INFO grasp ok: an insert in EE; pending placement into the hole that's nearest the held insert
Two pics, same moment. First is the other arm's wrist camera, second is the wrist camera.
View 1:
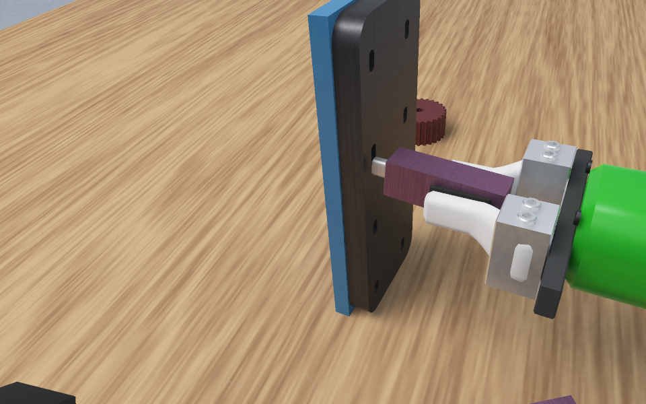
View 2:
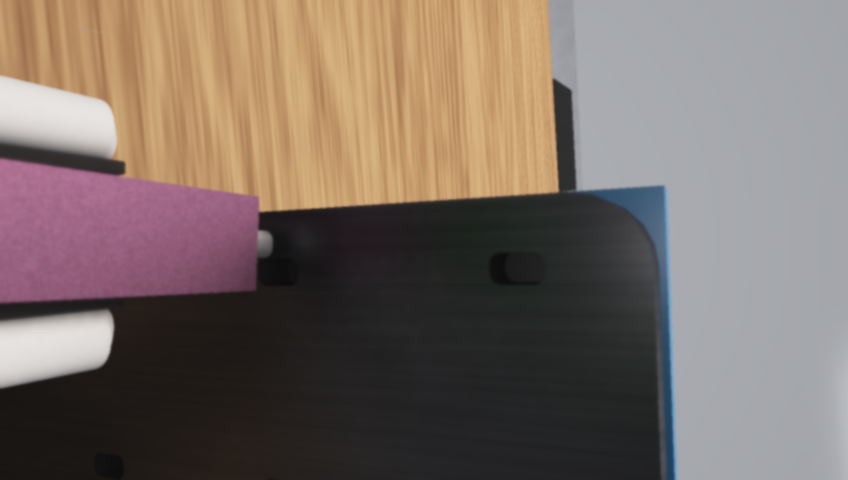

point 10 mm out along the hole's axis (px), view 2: [236, 275]
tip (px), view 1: [373, 165]
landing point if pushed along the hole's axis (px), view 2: [263, 244]
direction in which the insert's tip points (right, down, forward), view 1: [-0.86, -0.29, 0.42]
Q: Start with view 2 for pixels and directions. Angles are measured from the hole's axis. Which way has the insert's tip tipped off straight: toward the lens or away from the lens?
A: Toward the lens, by 3°.
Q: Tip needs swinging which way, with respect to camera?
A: Away from the camera.
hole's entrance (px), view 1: [373, 153]
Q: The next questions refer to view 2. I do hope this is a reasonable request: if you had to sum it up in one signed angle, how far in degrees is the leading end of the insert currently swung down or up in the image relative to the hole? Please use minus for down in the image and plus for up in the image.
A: -2°
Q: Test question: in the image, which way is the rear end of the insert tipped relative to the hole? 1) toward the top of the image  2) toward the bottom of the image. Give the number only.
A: 1
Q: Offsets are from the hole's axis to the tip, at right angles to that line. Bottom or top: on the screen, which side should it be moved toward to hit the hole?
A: bottom
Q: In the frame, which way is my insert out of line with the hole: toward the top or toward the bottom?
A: top
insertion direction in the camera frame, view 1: [-0.87, -0.23, 0.43]
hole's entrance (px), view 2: [277, 272]
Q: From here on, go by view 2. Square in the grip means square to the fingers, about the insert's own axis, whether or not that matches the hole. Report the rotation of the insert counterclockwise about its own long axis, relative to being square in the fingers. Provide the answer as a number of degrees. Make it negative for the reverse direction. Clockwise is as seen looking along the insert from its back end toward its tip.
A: 0
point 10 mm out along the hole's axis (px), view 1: [396, 157]
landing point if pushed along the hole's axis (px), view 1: [369, 164]
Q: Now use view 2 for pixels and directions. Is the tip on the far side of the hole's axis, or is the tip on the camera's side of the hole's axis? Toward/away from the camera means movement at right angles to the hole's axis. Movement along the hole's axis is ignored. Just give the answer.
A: far side
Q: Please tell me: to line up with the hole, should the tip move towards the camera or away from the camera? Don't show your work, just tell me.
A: towards
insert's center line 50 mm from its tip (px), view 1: [495, 201]
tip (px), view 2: [254, 244]
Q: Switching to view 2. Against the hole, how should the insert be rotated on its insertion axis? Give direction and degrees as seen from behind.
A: Anticlockwise 3°
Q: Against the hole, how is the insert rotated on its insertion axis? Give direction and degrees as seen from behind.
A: Clockwise 3°
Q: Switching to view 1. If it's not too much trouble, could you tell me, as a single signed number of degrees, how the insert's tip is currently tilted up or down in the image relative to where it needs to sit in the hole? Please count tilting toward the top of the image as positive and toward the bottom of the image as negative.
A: +4°
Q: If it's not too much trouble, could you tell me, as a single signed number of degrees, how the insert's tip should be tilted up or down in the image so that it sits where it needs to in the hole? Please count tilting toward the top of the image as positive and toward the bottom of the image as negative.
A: -4°
